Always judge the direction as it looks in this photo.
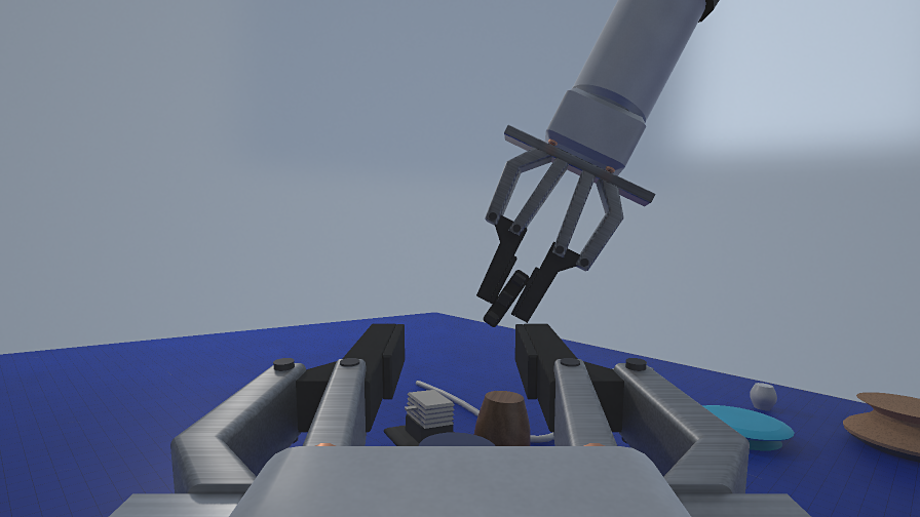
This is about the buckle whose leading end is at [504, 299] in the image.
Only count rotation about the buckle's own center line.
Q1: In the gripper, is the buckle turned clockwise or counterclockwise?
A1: clockwise
